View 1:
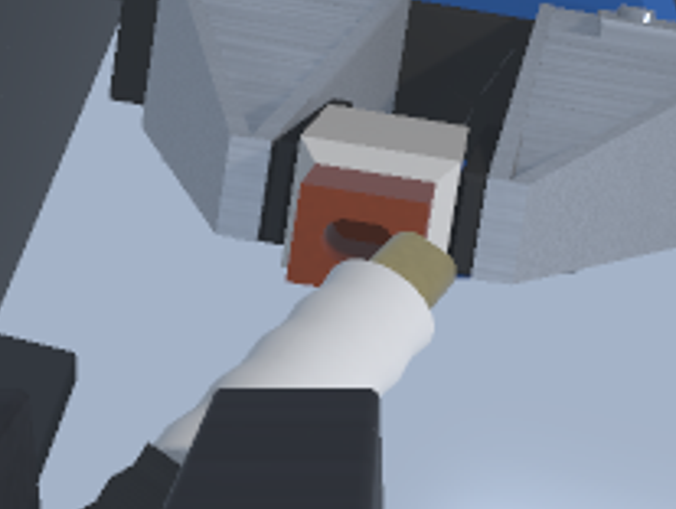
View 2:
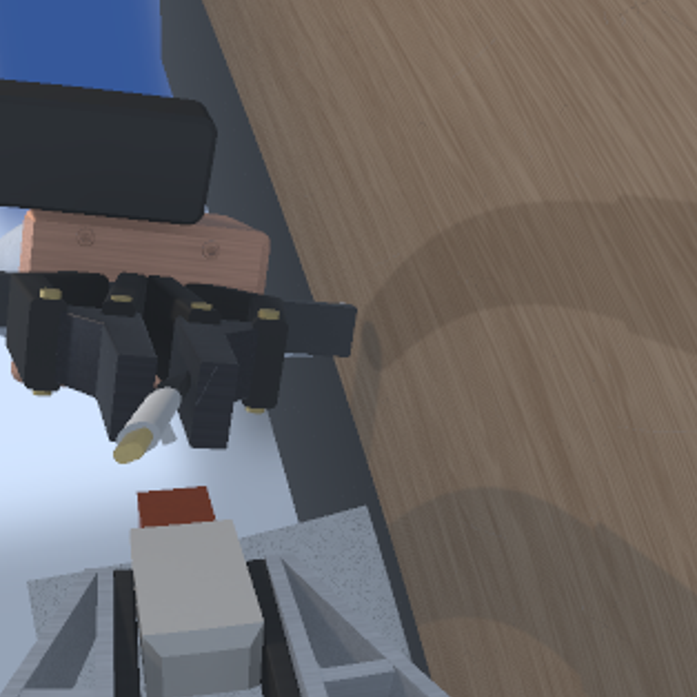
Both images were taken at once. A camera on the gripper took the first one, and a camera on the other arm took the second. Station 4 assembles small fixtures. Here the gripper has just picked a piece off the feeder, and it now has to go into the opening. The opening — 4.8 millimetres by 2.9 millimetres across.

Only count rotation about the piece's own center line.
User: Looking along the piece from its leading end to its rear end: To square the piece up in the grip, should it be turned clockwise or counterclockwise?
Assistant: Clockwise
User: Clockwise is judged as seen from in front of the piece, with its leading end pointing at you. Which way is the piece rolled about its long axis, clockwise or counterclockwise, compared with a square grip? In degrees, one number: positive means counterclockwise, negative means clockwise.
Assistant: 31
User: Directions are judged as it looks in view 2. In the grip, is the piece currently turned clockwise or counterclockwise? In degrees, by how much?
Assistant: 31° counterclockwise
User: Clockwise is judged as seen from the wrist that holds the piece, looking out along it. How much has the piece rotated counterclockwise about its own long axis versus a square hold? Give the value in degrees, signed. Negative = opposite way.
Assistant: -31
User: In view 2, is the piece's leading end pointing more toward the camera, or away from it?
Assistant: Toward
